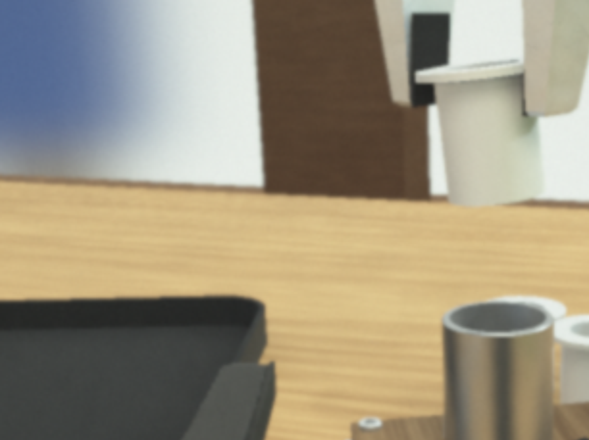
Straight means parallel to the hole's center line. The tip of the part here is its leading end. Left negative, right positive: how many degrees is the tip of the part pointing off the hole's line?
6°
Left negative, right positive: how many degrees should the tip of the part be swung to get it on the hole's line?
-6°
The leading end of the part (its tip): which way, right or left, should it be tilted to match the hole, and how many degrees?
Left, 6°
